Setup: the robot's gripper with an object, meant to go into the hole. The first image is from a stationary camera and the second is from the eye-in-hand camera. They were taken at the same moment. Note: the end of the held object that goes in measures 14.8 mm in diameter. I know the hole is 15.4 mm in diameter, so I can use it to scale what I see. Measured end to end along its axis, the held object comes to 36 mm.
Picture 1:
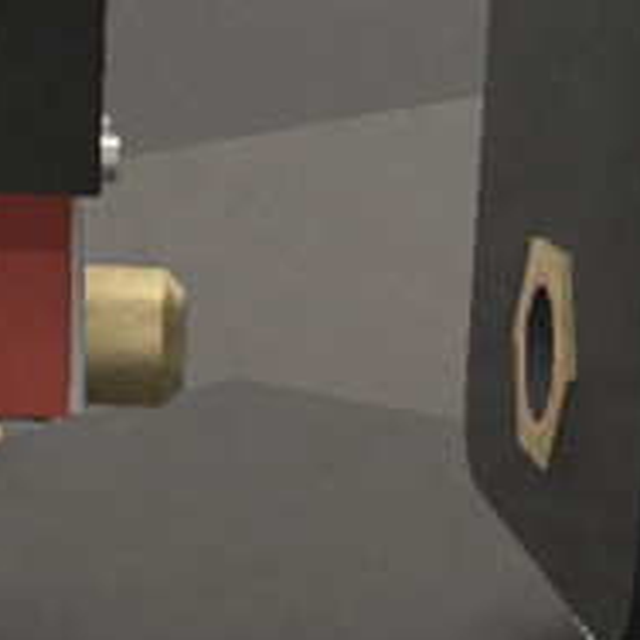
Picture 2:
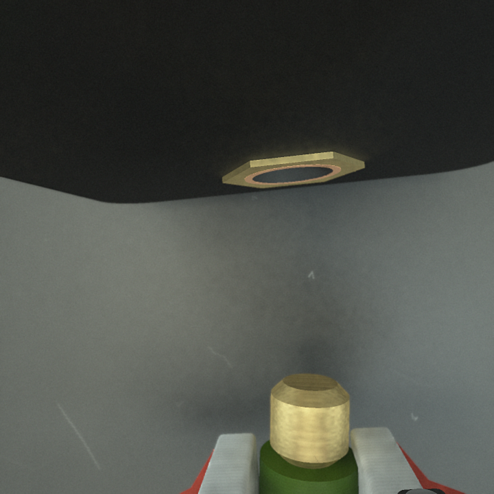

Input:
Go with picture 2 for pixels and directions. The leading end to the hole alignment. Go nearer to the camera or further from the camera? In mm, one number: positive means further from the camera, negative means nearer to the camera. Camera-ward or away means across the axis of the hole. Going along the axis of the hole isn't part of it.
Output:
0.2
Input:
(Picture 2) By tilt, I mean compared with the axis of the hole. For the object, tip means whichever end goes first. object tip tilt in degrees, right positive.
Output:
6
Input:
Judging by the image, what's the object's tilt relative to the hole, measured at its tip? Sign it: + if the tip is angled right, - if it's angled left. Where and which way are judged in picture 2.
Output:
6°
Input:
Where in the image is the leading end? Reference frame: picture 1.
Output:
(184, 340)
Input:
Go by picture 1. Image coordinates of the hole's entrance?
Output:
(539, 353)
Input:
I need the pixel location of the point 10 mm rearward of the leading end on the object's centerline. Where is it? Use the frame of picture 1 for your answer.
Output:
(90, 335)
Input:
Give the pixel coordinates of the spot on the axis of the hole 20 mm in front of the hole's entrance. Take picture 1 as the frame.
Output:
(362, 347)
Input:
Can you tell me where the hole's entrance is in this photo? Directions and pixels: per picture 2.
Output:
(292, 175)
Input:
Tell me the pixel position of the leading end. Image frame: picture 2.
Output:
(310, 381)
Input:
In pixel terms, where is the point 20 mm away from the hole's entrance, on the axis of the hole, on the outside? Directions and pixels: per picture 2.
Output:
(301, 279)
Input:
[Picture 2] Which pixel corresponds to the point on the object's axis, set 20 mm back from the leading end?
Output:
(307, 485)
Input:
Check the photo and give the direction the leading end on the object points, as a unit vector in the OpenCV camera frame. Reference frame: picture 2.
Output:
[0.02, -1.00, -0.02]
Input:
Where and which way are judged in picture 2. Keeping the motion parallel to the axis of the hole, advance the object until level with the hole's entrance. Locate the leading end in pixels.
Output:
(292, 175)
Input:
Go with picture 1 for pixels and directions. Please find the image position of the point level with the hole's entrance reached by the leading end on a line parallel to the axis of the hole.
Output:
(539, 352)
